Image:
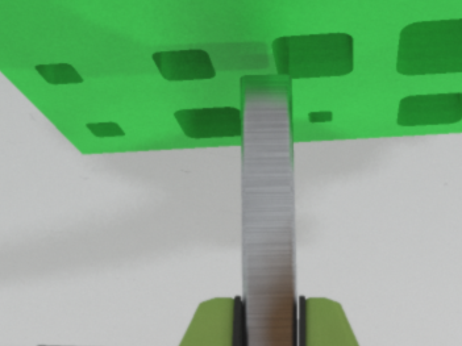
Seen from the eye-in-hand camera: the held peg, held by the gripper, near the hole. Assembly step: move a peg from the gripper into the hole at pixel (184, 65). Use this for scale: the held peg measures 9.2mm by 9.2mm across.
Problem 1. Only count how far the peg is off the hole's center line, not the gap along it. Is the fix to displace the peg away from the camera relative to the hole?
Yes
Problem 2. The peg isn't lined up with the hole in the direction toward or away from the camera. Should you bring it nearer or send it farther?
Farther
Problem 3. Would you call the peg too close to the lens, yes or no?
Yes
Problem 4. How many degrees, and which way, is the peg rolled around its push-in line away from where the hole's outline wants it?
5° clockwise.
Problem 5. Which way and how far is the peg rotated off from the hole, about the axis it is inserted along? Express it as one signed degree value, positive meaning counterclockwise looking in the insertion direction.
-5°
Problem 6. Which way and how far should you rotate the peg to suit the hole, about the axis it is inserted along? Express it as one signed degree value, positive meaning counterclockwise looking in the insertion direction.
+5°
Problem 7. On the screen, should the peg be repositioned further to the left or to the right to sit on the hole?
It should be repositioned further to the left.
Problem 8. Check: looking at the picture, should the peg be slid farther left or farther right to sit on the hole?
Farther left
